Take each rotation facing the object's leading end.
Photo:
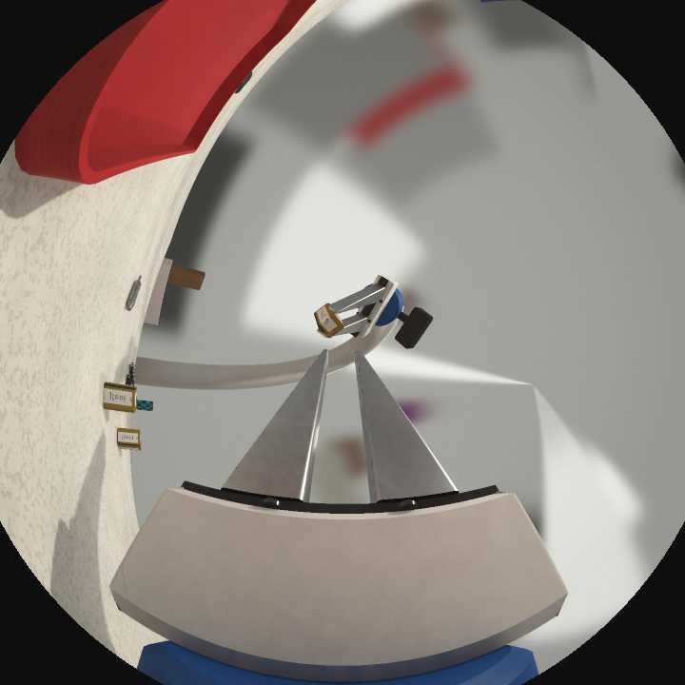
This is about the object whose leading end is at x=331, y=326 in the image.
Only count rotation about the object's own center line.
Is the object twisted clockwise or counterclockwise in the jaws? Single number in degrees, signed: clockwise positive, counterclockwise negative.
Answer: 29
